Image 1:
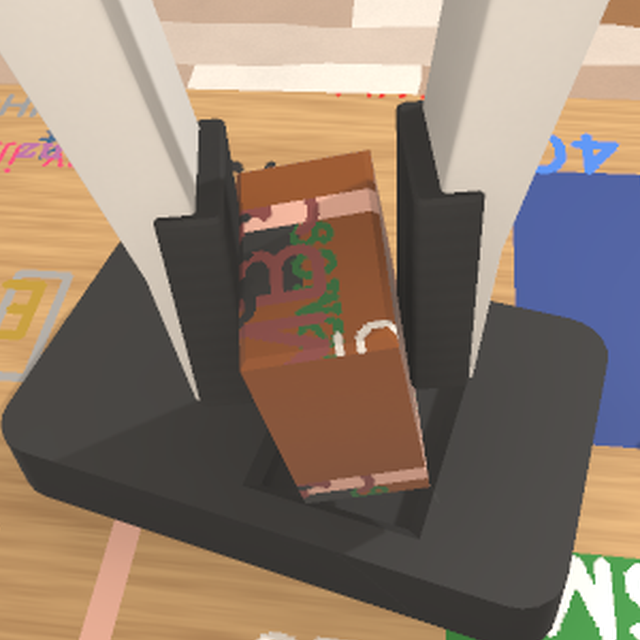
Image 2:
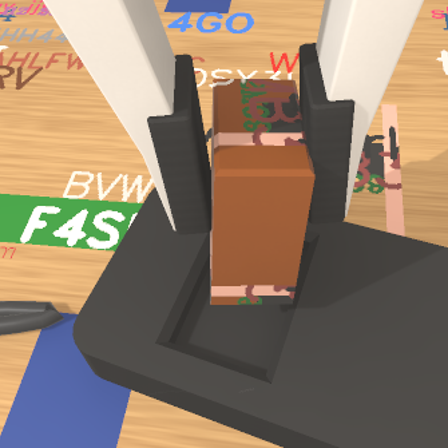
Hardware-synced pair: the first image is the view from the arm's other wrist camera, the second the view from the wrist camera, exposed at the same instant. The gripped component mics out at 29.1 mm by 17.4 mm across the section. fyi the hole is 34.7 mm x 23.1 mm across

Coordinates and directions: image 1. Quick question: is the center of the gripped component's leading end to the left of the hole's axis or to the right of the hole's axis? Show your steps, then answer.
Lower end at (357,404), hole at (368,404)
Gap along the axis ≈ 6.7 mm
Pushed straight in, it lands at (359,429)
Its miss has a component of 10.9 px to the left
Scale that way ≈ 6.44 px/mm
Offset = 10.9 / 6.44 = 1.7 mm
Answer: Left

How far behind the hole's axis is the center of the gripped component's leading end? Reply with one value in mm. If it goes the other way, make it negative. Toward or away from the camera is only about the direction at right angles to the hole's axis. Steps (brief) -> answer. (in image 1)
Image 1: lower end at (357,404), hole at (368,404)
Image 2: lower end at (247,252), hole at (242,285)
Let g be the gap along the axis, d the offset away from image 1's camera, and s the offset to the right in image 1
s ≈ -1.7 mm
In image 1 it looks 0.0 mm out along the axis: 0.57 g + 0.82 d + 0.01 s = 0.0
In image 2 it looks 7.1 mm out along the axis: 0.49 g - 0.86 d + 0.12 s = 7.1
Solving: g = 6.7 mm, d = -4.7 mm
Answer: -4.7

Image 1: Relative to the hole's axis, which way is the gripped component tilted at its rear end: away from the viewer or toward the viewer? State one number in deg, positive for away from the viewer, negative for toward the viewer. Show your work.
Lower end at (357,404)
30 mm back along its center line: (322,292)
If it were straight, that would be at (350,268)
The difference has a component of 21.0 px toward the viewer
At about 5.95 px/mm, that's 21.0 / 5.95 = 3.5 mm
Its rear end leans asin(3.5 / 30) = 7° that way, so its lower end points away from the viewer
Answer: -7

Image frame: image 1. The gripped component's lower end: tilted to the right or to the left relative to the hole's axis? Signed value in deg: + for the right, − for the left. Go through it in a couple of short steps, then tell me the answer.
Lower end at (357,404)
30 mm back along its center line: (322,292)
If it were straight, that would be at (350,268)
The difference has a component of 28.9 px to the left
At about 7.99 px/mm, that's 28.9 / 7.99 = 3.6 mm
Its rear end leans asin(3.6 / 30) = 7° that way, so its lower end points to the right
Answer: 7

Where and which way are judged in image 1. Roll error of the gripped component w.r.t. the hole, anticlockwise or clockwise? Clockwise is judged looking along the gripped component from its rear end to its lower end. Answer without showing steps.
Anticlockwise

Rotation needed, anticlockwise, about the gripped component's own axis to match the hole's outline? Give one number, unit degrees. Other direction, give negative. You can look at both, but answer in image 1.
-23
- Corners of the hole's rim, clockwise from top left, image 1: (335,307), (467,338), (409,523), (259,477)
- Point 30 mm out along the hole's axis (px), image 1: (364,276)
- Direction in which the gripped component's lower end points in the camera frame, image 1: [0.20, 0.60, 0.77]
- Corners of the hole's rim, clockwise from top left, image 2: (224,215), (310,238), (265,371), (167,337)
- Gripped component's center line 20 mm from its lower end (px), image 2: (253,191)
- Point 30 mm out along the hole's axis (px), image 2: (231,209)
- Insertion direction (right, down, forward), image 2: [0.08, 0.70, 0.71]
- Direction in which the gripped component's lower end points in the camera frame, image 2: [-0.04, 0.78, 0.63]
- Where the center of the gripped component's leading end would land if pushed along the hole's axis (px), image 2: (249,267)

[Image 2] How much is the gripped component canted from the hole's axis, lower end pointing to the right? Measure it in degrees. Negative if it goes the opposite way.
-8

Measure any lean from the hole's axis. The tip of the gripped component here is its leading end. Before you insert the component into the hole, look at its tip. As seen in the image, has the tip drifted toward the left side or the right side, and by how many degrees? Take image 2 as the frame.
The left side, 8 degrees
